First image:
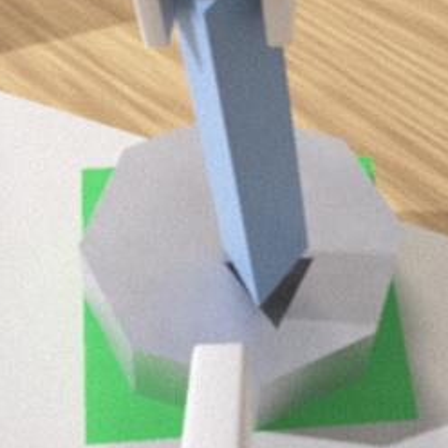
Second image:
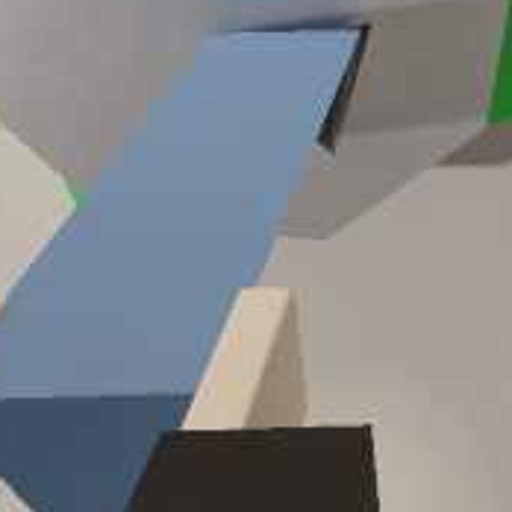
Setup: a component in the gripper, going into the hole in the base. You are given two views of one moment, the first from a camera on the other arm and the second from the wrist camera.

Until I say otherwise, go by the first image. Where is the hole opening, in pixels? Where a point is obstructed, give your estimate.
x=271, y=282
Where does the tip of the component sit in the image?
x=263, y=266
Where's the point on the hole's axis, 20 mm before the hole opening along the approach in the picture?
x=276, y=243
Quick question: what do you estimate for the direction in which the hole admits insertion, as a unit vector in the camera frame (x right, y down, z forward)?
[-0.09, 0.56, 0.82]
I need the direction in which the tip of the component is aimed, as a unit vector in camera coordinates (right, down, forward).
[0.07, 0.64, 0.77]
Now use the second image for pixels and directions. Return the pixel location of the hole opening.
x=309, y=81
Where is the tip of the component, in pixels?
x=290, y=72
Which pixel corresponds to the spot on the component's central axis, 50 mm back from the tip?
x=221, y=202
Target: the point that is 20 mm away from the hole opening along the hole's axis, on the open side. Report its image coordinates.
x=311, y=134
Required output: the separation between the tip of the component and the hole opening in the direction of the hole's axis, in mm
2.8 mm
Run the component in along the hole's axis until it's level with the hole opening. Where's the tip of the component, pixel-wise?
x=290, y=65
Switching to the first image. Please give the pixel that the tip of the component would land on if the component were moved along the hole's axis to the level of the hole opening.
x=263, y=271
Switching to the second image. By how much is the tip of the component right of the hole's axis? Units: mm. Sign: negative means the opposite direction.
-2.9
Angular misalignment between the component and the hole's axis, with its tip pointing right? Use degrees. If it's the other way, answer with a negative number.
10.1
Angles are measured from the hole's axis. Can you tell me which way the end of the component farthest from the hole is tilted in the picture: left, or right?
Left
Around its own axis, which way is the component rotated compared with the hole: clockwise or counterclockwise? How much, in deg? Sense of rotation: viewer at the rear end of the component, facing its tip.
Clockwise, 10.9°
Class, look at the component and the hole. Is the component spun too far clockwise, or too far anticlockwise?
clockwise
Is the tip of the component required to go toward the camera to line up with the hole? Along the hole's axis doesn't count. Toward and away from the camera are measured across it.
No
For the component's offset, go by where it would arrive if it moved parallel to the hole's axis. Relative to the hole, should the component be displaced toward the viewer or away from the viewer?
Away from the viewer
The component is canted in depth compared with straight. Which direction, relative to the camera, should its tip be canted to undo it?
Toward the camera
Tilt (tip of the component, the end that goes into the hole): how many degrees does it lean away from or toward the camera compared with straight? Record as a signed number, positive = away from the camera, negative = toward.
4.4°
